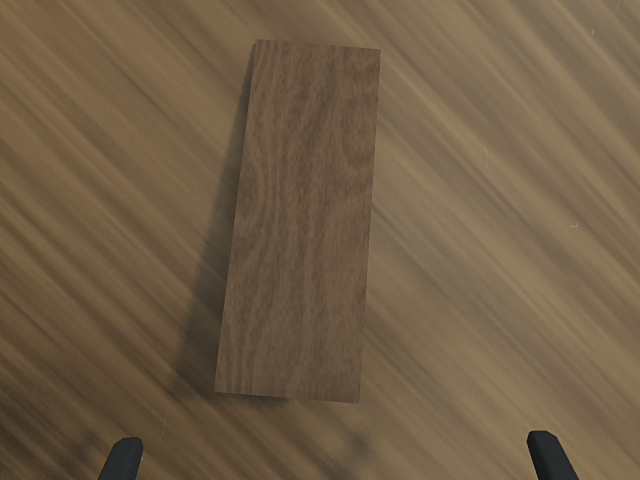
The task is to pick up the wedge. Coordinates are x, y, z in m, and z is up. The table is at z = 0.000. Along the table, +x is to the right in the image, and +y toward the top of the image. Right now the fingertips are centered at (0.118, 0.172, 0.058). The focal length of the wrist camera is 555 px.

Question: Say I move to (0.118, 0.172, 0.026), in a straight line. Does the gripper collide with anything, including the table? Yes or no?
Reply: No

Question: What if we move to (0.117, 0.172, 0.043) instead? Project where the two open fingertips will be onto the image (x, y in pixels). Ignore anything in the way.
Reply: (159, 412) and (502, 406)
